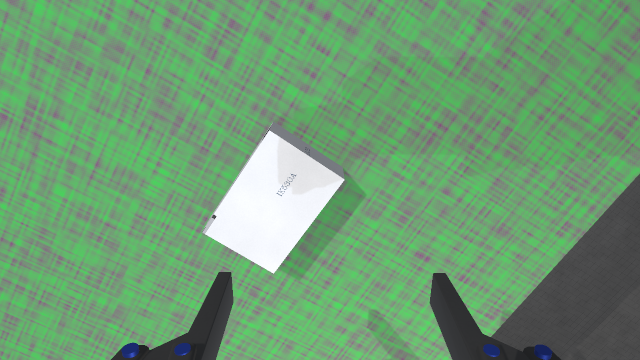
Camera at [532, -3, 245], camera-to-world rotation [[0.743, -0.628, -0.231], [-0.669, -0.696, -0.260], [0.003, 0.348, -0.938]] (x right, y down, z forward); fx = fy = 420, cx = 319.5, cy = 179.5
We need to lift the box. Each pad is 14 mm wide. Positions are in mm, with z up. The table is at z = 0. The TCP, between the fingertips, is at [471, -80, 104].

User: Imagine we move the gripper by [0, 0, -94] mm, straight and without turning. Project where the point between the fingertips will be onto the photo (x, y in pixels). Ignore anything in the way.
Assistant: [327, 197]

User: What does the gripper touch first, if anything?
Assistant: The box

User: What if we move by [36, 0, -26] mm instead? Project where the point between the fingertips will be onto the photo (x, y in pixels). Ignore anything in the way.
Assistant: [391, 206]
